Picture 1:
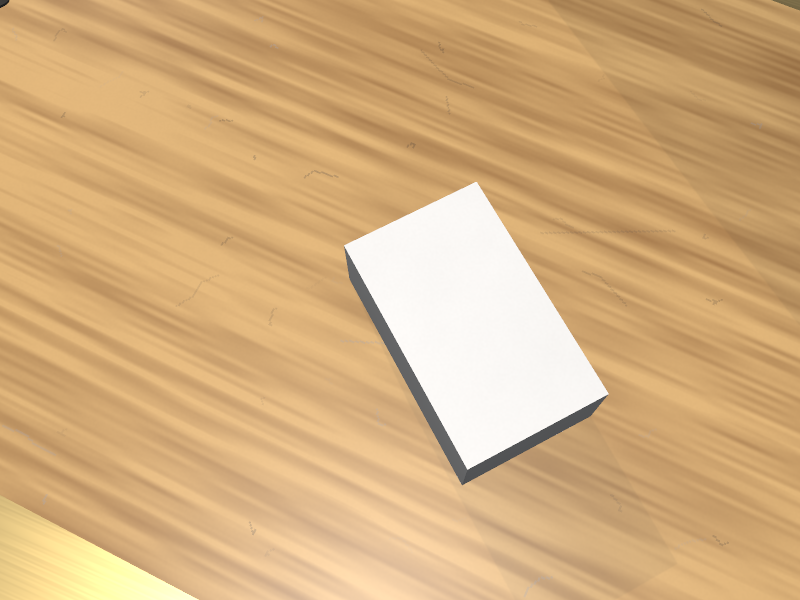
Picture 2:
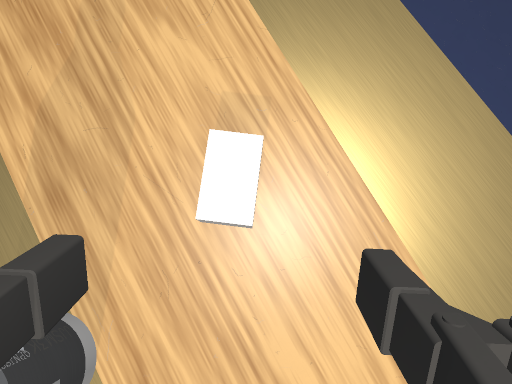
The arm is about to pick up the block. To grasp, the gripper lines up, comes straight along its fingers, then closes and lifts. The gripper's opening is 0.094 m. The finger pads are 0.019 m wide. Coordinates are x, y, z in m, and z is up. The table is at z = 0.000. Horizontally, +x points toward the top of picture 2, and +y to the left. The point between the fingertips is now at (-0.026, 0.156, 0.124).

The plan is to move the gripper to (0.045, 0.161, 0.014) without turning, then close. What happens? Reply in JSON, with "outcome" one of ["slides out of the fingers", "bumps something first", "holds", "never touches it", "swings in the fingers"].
{"outcome": "holds"}
